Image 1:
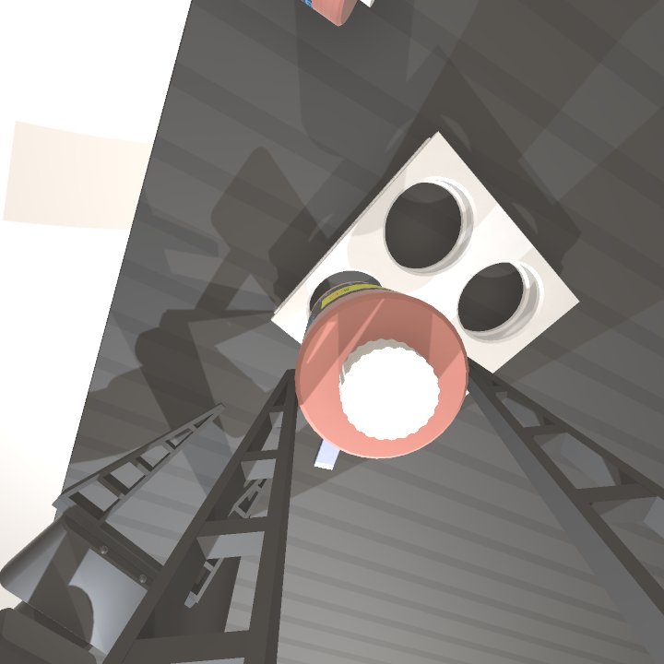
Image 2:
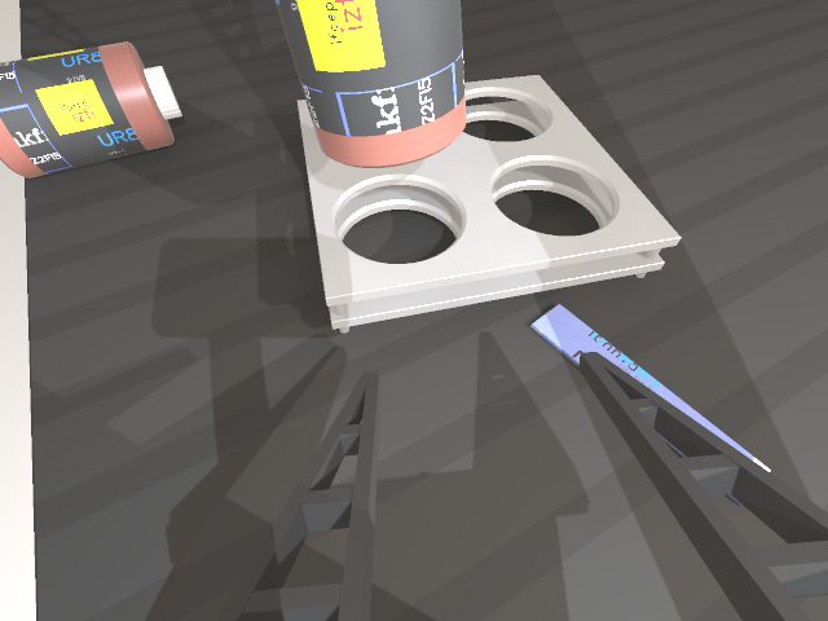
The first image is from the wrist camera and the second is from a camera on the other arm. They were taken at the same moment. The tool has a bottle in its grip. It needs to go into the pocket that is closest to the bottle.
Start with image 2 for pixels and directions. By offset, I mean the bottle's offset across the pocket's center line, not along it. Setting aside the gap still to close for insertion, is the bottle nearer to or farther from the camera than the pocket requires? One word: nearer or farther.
farther

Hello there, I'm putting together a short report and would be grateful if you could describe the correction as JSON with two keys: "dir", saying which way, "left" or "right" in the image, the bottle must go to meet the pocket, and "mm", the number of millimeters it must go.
{"dir": "right", "mm": 1.7}

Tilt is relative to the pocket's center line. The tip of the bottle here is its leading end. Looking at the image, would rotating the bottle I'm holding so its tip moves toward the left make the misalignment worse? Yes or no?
No

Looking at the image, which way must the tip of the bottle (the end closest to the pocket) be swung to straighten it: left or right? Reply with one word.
left

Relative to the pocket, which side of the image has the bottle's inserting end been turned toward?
Right

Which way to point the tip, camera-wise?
Away from the camera.
